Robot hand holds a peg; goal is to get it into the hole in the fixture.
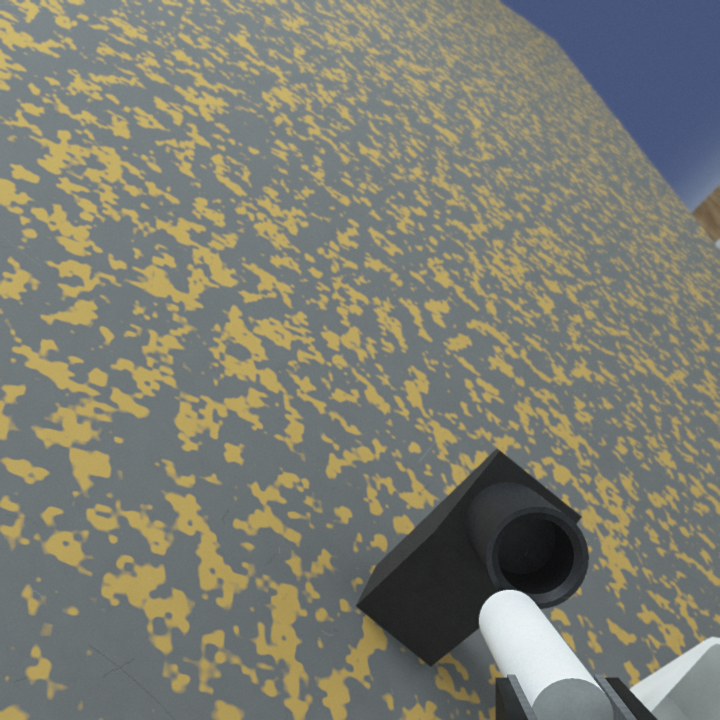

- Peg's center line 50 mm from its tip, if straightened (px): x=562, y=713
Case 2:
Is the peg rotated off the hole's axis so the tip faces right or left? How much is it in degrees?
Left, 1°
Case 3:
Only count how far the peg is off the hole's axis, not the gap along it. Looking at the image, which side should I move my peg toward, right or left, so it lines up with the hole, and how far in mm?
Right, 7 mm
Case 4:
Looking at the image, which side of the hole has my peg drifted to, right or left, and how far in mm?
Left, 7 mm
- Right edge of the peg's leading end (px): x=540, y=620
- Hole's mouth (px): x=537, y=557
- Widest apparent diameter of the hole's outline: 77 px
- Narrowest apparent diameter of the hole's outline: 76 px
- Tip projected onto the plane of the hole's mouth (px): x=507, y=617
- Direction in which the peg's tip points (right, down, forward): [-0.02, 0.00, 1.00]
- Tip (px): x=509, y=620
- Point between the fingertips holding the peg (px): x=554, y=702
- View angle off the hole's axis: 18°
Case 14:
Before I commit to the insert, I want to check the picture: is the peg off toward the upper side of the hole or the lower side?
It's off toward the lower side in the picture.
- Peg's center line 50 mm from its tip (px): x=567, y=712
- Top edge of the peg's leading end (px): x=509, y=589
